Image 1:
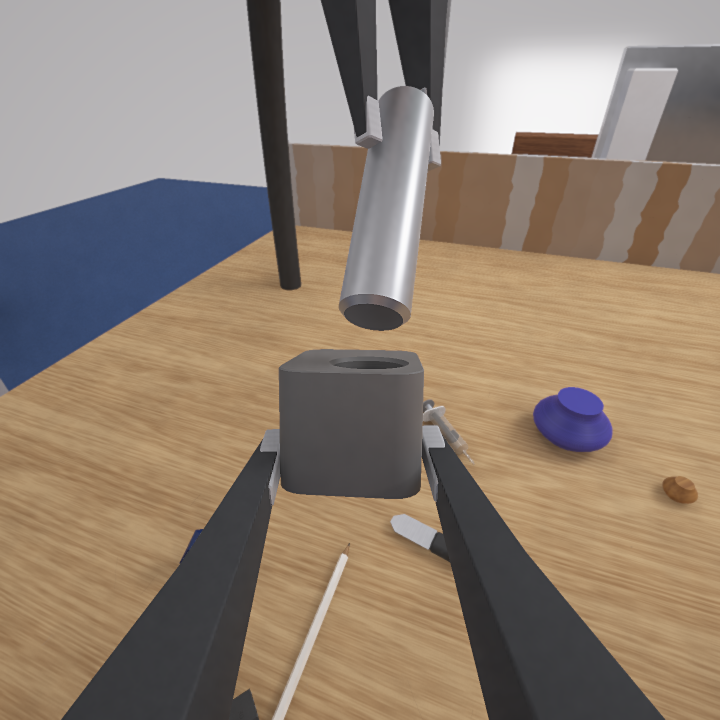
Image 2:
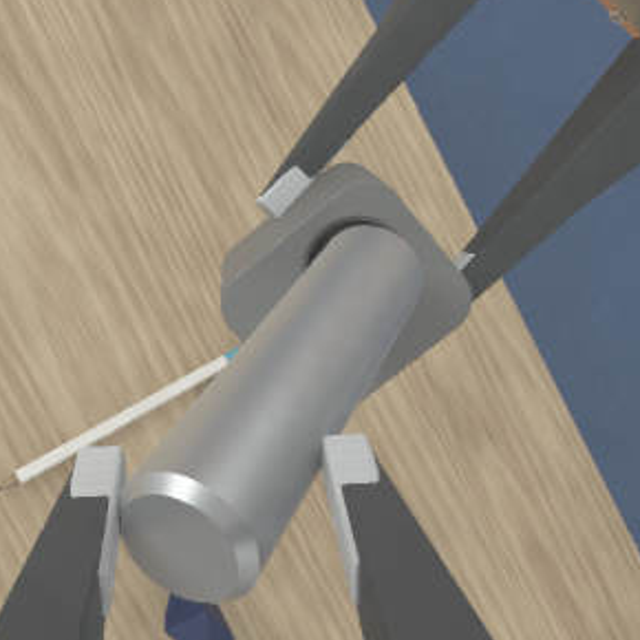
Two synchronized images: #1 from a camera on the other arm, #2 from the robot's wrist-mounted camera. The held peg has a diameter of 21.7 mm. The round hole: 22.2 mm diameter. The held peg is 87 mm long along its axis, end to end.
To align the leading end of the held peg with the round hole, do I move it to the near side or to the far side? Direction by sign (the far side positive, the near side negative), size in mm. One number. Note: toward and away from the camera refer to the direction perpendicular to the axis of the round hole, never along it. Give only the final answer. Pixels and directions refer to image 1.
3
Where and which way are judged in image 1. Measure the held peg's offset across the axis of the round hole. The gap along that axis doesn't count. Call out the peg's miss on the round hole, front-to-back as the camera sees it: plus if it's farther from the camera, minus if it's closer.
-3 mm
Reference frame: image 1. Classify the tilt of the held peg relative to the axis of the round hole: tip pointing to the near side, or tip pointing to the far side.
near side
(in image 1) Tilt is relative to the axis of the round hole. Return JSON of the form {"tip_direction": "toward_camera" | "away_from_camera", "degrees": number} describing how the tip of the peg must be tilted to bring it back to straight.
{"tip_direction": "away_from_camera", "degrees": 28}
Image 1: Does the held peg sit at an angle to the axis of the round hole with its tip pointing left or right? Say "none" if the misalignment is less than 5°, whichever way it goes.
left
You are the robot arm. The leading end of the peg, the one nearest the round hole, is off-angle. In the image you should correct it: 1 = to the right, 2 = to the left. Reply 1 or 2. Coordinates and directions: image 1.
1
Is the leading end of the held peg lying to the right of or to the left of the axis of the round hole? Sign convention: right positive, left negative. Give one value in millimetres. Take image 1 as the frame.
1
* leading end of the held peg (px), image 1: (373, 318)
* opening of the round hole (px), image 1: (368, 362)
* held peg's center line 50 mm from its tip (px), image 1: (393, 186)
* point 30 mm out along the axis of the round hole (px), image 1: (370, 263)
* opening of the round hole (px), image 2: (356, 269)
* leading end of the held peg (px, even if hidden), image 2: (374, 269)
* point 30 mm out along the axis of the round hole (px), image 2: (379, 305)
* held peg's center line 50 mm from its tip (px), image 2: (283, 399)
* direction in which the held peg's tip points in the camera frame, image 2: [0.44, -0.42, 0.79]
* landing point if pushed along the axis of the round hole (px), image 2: (364, 255)
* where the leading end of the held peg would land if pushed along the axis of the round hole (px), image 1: (372, 364)
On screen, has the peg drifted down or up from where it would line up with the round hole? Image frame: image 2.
Up
